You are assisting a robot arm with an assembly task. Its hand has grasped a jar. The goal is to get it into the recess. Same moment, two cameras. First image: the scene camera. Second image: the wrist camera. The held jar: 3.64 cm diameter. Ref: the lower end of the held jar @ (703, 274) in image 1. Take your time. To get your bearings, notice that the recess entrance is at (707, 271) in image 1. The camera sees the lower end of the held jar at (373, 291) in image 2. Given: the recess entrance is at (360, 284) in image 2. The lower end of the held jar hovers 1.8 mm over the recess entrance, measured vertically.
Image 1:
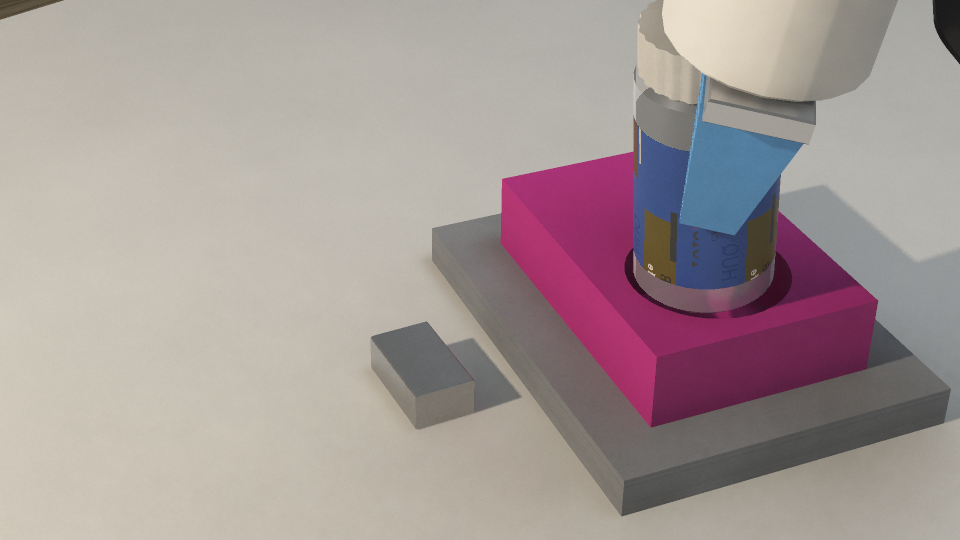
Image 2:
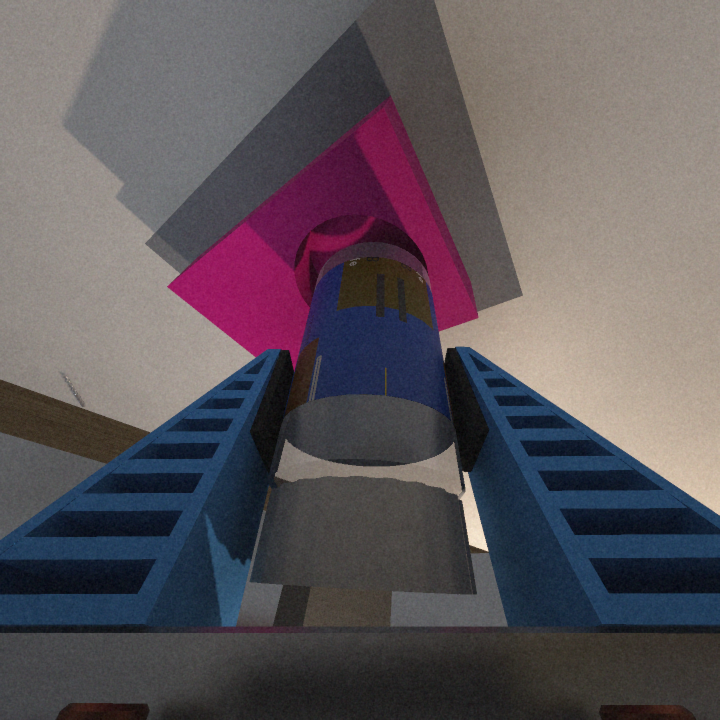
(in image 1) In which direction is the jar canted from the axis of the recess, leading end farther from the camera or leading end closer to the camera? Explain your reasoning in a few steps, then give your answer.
Leading end at (703, 274)
10 mm back along its center line: (704, 243)
If it were straight, that would be at (706, 241)
The difference has a component of 1.8 px closer to the camera
At about 2.05 px/mm, that's 1.8 / 2.05 = 0.9 mm
Its rear end leans asin(0.9 / 10) = 5° that way, so its leading end points farther from the camera
Answer: farther
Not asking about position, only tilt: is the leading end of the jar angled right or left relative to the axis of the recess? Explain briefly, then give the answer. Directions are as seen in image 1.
Leading end at (703, 274)
10 mm back along its center line: (704, 243)
If it were straight, that would be at (706, 241)
The difference has a component of 2.0 px left
At about 3.92 px/mm, that's 2.0 / 3.92 = 0.5 mm
Its rear end leans asin(0.5 / 10) = 3° that way, so its leading end points right
Answer: right
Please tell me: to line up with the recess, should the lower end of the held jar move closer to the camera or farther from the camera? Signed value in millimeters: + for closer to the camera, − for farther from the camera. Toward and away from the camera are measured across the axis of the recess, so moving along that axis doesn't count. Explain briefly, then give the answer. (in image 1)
Image 1: leading end at (703, 274), recess at (707, 271)
Image 2: leading end at (373, 291), recess at (360, 284)
Let g be the gap along the axis, d the offset away from image 1's camera, and s the offset to the right in image 1
s ≈ -1.1 mm
In image 1 it looks -1.0 mm out along the axis: 0.84 g + 0.54 d = -1.0
In image 2 it looks 4.7 mm across the axis (right is positive): -0.97 d - 0.23 s = 4.7
Solving: g = 1.8 mm, d = -4.6 mm
Answer: -4.6
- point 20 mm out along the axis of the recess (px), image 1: (714, 205)
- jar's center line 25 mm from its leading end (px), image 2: (370, 349)
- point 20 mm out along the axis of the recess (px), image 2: (350, 324)
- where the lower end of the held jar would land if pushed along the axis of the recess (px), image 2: (373, 288)
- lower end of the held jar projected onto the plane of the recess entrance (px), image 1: (702, 279)
